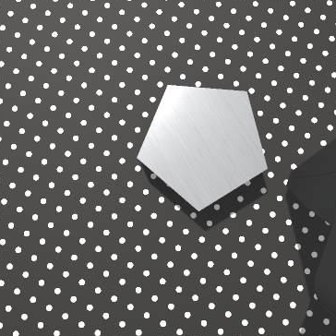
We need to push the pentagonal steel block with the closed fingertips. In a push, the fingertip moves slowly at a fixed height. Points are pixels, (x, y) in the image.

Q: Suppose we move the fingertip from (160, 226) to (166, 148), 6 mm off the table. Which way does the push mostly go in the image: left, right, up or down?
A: up

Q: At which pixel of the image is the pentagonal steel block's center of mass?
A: (200, 144)

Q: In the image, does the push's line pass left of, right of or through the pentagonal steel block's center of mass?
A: Left of it

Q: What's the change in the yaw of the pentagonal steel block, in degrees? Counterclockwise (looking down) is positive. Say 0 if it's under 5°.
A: -26
